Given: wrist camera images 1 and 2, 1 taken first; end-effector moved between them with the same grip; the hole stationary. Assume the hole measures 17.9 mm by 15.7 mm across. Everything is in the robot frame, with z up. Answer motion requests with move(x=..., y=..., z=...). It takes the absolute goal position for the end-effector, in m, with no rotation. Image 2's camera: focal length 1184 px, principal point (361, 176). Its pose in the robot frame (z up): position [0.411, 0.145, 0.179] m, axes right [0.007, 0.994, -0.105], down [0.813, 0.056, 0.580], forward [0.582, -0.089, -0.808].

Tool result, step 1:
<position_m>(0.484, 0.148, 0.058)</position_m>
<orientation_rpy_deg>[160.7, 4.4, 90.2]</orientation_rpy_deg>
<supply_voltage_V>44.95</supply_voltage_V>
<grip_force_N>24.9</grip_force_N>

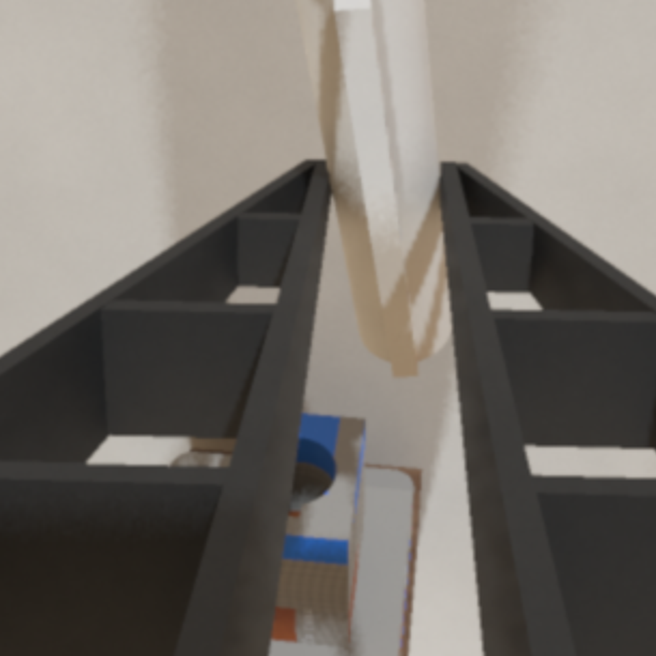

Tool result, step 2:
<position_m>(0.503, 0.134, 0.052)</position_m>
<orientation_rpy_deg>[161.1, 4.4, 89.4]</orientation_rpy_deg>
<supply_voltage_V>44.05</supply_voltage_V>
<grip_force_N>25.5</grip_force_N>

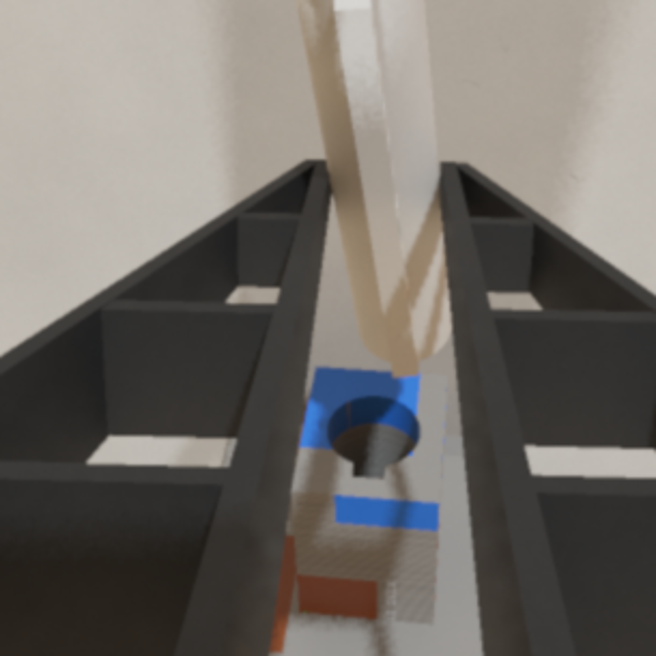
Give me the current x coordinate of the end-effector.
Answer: 0.503 m
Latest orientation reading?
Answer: [161.1, 4.4, 89.4]
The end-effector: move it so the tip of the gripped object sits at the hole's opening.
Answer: move(x=0.530, y=0.129, z=0.049)
